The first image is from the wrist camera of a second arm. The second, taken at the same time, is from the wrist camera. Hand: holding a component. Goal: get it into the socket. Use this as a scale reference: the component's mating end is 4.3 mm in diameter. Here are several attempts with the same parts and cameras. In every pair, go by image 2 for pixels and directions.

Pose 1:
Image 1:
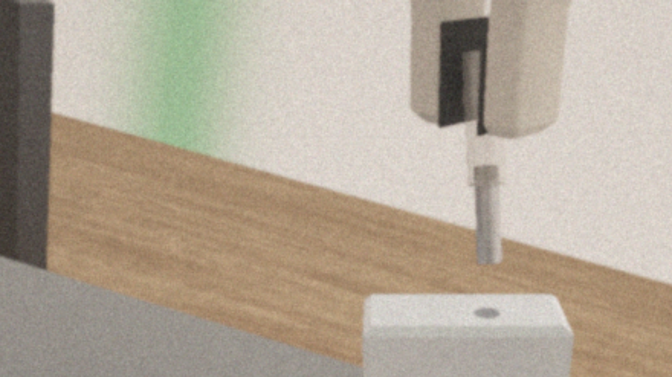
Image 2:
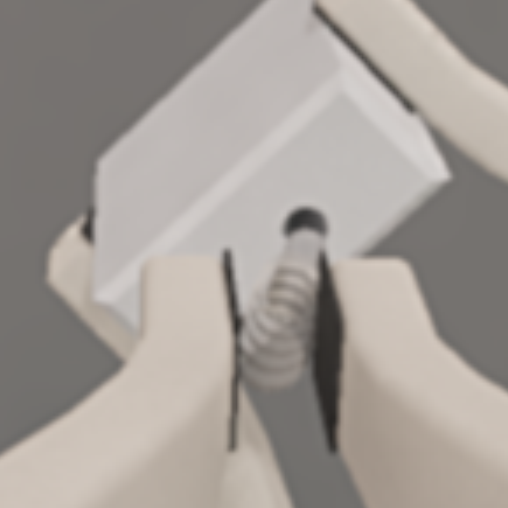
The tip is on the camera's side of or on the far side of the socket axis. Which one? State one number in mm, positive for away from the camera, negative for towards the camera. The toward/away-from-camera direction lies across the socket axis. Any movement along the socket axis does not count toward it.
-1

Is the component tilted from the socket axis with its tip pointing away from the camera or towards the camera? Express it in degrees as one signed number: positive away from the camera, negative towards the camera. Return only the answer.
+7.4

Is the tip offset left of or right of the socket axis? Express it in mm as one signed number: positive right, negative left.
0

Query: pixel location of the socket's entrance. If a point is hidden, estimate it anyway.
(305, 228)

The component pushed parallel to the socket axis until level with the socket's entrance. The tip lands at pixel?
(298, 220)

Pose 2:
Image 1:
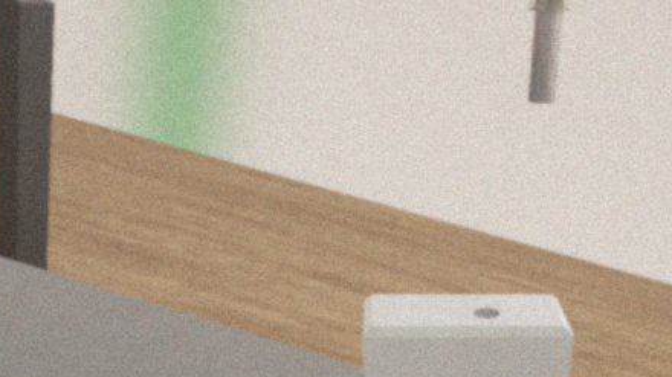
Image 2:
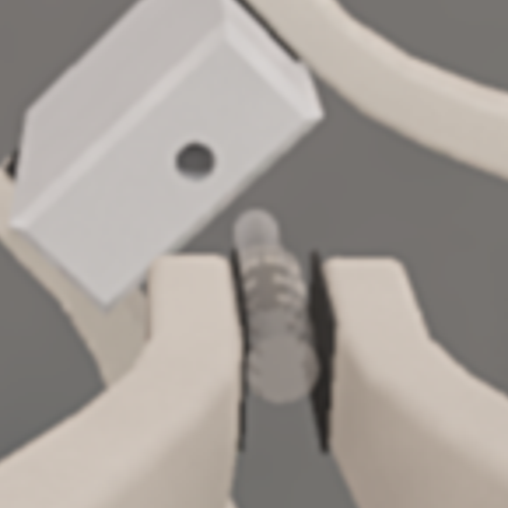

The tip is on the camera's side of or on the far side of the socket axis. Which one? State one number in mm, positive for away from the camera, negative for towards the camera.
-4

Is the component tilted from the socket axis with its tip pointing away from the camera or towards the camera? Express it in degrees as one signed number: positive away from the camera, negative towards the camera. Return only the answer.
0.0

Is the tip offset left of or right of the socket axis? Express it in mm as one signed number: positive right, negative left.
+5

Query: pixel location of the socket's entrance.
(195, 162)

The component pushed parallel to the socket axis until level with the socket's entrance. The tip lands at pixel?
(235, 125)

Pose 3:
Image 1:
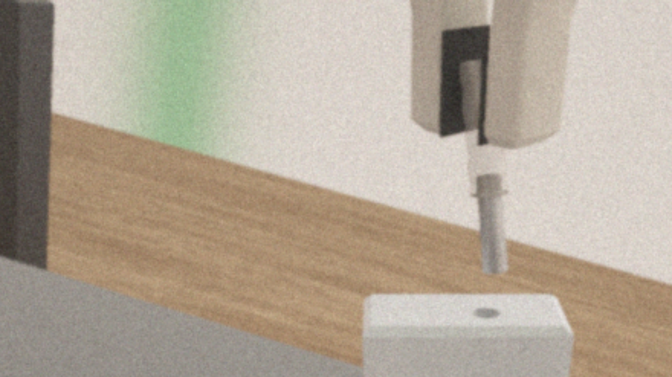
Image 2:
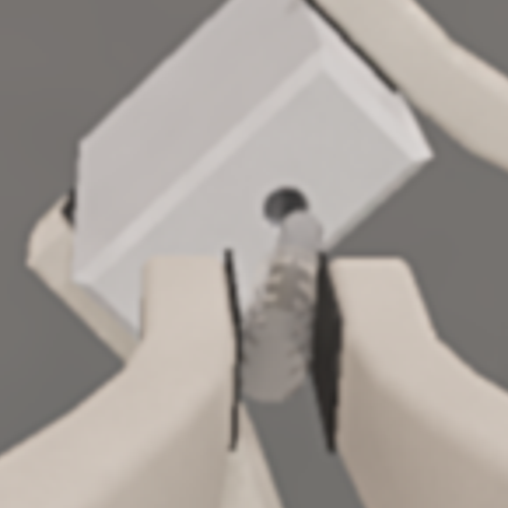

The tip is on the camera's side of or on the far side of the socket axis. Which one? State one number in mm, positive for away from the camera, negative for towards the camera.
0

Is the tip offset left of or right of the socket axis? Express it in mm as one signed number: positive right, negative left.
+1

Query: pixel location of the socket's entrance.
(285, 209)

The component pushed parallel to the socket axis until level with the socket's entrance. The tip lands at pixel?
(295, 204)

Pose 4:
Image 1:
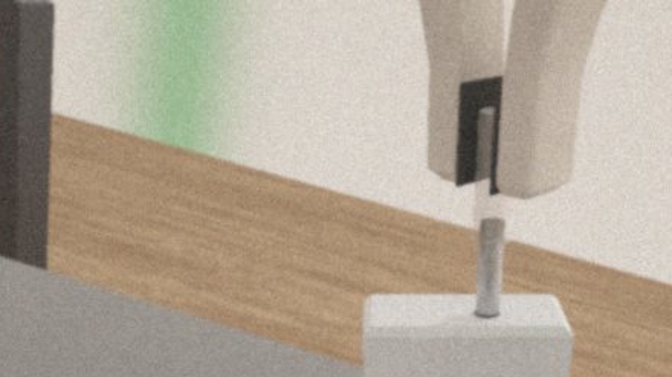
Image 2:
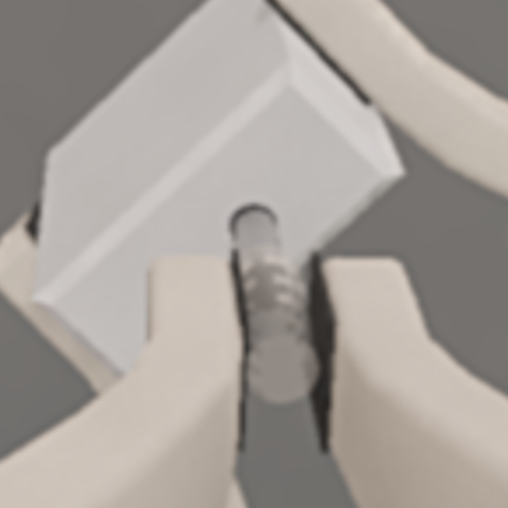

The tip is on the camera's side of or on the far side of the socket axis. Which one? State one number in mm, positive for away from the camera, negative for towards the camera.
0

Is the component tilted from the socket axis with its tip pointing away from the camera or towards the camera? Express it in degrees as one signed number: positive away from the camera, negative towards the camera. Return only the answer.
0.0

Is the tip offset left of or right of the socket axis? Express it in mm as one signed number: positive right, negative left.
0

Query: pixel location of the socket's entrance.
(253, 227)

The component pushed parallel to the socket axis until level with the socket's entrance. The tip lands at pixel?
(254, 227)
